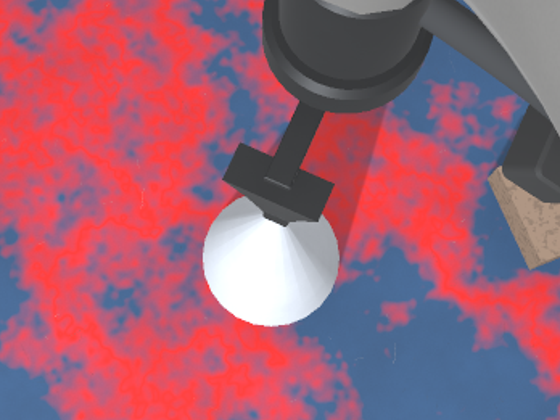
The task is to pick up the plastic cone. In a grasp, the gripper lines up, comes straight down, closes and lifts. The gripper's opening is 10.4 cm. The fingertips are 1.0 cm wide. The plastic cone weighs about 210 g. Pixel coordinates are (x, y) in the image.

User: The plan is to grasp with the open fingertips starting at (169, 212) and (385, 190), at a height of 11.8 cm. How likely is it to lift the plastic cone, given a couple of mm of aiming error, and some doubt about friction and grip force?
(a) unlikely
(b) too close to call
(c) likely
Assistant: b
